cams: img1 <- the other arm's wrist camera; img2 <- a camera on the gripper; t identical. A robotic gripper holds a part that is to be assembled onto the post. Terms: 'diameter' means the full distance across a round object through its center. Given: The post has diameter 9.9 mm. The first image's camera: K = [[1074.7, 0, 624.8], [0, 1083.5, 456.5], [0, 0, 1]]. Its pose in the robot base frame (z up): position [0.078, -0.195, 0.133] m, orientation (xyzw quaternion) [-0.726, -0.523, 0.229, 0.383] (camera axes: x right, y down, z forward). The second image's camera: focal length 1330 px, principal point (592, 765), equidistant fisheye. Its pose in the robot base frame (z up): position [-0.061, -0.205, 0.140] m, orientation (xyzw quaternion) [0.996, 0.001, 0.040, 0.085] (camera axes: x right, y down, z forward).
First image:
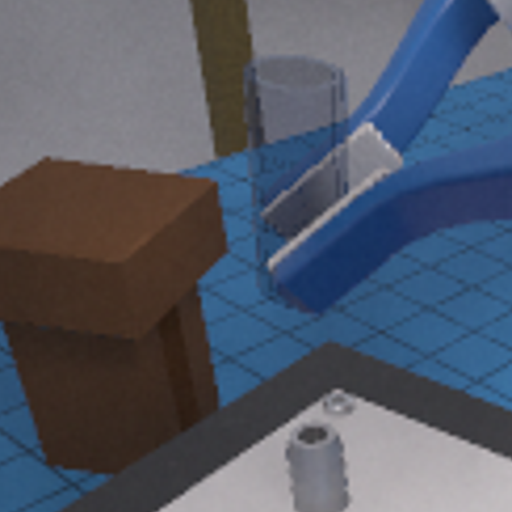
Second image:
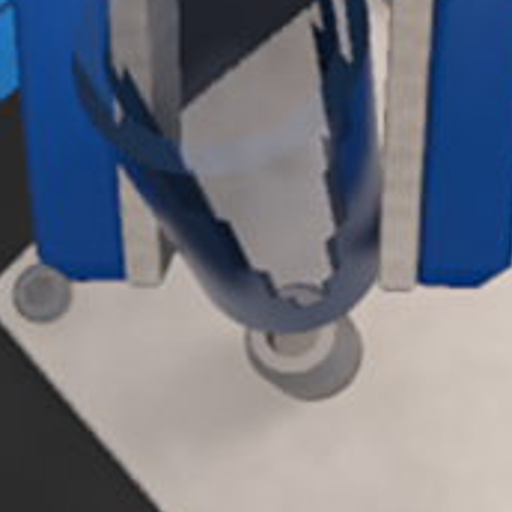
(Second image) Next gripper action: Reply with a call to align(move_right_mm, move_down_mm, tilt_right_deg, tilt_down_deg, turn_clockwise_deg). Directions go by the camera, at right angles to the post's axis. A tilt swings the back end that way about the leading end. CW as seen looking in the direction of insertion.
align(-4.1, 1.3, -3, 4, 0)
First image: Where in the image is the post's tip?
(312, 434)
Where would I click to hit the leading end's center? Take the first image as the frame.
(304, 288)
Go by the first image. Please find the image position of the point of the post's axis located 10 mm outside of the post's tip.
(306, 385)
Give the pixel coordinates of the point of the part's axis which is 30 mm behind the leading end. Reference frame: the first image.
(295, 93)
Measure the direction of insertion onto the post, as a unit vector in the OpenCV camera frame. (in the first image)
[-0.07, 0.80, 0.60]
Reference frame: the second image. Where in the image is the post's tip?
(292, 330)
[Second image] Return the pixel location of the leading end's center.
(289, 240)
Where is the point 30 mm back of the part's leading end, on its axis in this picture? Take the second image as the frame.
(227, 61)
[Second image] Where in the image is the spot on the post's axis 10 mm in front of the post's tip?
(275, 311)
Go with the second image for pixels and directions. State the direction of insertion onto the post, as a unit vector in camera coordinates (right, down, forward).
[-0.08, -0.17, 0.98]
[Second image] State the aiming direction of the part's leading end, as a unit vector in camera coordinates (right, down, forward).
[-0.12, -0.11, 0.99]
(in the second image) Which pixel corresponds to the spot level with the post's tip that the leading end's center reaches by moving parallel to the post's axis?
(338, 314)
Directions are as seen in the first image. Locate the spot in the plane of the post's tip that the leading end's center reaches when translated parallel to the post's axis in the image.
(324, 447)
